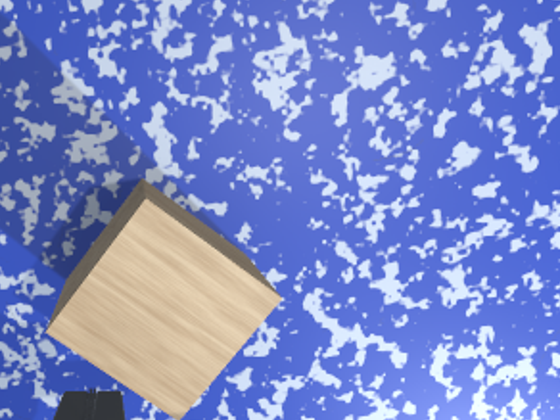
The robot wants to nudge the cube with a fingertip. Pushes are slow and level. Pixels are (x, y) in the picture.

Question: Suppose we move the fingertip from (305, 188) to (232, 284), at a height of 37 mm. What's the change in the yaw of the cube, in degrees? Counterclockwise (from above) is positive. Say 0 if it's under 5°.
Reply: -17
